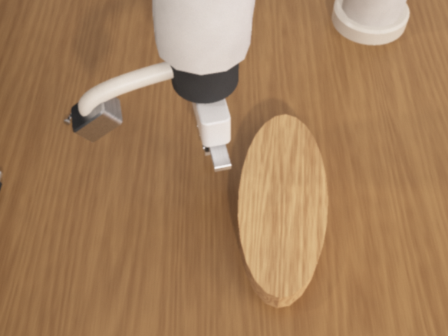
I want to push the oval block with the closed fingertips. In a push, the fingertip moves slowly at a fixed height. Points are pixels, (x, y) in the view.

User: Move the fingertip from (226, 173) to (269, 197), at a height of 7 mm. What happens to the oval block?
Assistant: It slides along with almost no turn.
